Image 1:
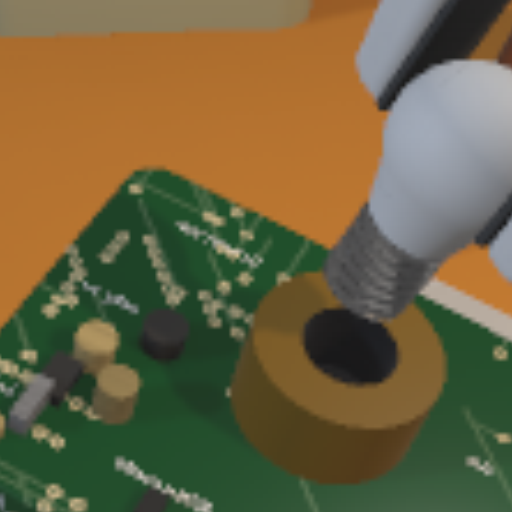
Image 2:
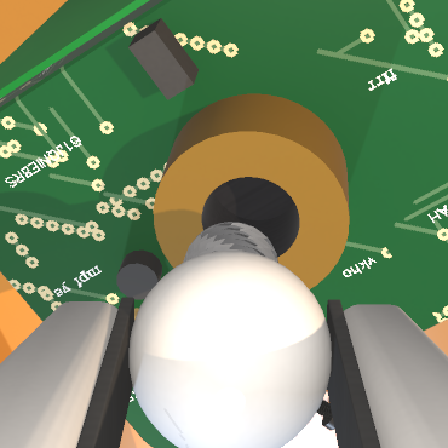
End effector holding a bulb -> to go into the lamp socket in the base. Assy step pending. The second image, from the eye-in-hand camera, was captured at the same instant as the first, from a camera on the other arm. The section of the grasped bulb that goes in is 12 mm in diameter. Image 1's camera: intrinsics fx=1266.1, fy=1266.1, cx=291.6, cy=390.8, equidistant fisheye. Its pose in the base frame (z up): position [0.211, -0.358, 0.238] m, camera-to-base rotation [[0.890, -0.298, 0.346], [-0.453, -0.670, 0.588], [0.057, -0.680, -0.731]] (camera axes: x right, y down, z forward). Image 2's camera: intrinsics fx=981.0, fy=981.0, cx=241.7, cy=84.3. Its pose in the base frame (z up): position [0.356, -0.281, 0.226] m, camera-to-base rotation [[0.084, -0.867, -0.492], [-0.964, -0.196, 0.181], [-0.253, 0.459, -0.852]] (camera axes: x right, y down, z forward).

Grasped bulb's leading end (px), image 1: (363, 286)
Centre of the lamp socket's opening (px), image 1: (350, 346)
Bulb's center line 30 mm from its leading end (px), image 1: (495, 115)
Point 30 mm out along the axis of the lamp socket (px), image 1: (426, 180)
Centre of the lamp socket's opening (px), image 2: (250, 221)
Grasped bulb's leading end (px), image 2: (231, 265)
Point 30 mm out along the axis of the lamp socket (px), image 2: (229, 361)
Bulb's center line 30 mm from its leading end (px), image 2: (230, 377)
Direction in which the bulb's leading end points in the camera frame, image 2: [-0.01, -0.17, 0.99]
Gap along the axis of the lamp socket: 10.2 mm
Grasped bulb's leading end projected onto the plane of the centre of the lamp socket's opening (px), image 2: (238, 224)
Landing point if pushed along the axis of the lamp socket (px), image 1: (340, 338)
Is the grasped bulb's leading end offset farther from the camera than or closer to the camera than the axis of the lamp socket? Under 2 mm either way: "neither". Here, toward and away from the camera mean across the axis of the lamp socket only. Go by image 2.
neither
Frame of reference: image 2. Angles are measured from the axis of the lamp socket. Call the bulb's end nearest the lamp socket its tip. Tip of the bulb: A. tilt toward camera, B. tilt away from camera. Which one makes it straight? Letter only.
A
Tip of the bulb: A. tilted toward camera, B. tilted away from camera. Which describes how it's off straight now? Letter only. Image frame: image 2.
B
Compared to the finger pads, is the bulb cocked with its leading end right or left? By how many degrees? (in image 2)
0°
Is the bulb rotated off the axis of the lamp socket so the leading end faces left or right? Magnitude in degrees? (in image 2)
Left, 3°
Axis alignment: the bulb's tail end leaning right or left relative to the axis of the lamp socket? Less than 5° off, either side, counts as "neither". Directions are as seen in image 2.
neither
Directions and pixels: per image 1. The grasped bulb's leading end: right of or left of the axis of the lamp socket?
Left
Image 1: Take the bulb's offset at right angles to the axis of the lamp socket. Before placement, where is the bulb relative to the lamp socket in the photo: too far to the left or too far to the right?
It's too far to the left.
